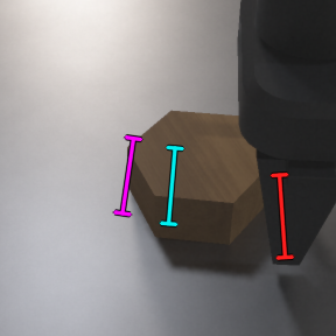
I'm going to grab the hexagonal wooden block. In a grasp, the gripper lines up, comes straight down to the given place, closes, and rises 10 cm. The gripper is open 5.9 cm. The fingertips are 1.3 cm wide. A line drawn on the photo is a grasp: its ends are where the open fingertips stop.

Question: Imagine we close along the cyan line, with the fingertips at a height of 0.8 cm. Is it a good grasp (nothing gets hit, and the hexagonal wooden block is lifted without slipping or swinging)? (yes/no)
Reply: no
